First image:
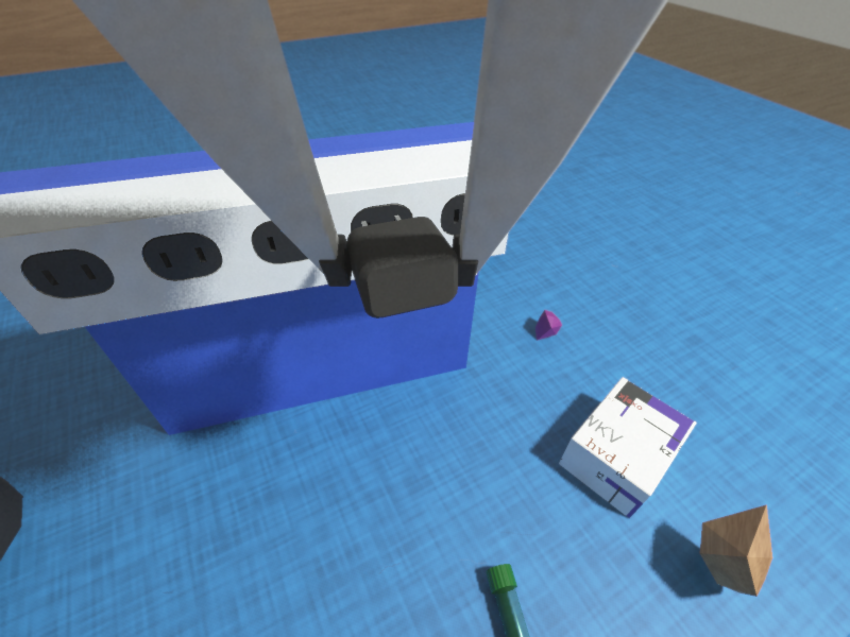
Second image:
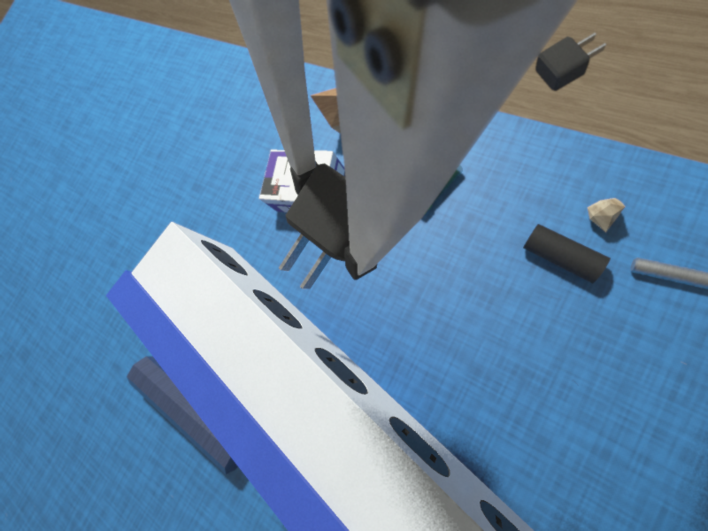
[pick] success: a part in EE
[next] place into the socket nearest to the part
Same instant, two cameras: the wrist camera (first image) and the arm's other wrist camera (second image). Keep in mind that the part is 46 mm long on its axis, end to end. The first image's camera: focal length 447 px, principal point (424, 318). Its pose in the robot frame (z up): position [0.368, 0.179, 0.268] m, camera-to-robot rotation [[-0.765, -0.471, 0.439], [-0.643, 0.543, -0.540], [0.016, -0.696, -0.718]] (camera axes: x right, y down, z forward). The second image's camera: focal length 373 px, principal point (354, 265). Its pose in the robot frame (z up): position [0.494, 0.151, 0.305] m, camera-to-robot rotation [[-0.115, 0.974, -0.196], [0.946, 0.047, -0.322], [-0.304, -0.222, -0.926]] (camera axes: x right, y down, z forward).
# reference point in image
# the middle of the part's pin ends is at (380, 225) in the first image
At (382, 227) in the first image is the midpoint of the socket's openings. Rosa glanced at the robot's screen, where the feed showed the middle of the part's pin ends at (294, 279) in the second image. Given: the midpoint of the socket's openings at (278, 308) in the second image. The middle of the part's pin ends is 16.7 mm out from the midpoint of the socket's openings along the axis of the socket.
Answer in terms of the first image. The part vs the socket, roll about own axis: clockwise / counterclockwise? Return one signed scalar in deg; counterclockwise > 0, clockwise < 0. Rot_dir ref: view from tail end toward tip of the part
1

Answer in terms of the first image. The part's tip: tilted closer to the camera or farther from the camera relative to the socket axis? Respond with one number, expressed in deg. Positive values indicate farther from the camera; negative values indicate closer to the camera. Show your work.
Tip at (380, 225)
30 mm back along its center line: (400, 262)
If it were straight, that would be at (399, 274)
The difference has a component of 10.5 px closer to the camera
At about 2.27 px/mm, that's 10.5 / 2.27 = 4.6 mm
Its tail end leans asin(4.6 / 30) = 9° that way, so its tip points farther from the camera
So: 9

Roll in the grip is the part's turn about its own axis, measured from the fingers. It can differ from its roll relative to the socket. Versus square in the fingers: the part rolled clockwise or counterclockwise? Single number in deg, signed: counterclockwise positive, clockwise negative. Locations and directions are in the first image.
3

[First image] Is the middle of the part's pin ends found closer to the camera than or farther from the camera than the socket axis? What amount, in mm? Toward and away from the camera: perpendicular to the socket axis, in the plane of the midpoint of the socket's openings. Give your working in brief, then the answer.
The first image: tip at (380, 225), socket at (382, 227)
The second image: tip at (294, 279), socket at (278, 308)
Let g be the gap along the axis, d the offset away from the first image's camera, and s the offset to the right in the first image
s ≈ -0.4 mm
In the first image it looks -0.9 mm out along the axis: 0.58 g + 0.81 d = -0.9
In the second image it looks 13.3 mm out along the axis: 0.97 g + 0.22 d + 0.05 s = 13.3
Solving: g = 16.7 mm, d = -13.1 mm
So: closer, 13.1 mm
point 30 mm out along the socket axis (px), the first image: (399, 271)
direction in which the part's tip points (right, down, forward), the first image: [-0.29, -0.57, 0.77]
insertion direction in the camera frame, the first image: [-0.28, -0.69, 0.66]
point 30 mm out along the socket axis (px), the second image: (319, 256)
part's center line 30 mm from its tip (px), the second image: (334, 218)
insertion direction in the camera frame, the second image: [-0.62, 0.78, 0.02]
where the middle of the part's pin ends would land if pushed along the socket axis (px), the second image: (268, 310)
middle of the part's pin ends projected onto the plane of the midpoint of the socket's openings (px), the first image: (372, 202)

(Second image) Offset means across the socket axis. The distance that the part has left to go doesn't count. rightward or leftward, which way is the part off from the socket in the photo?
leftward
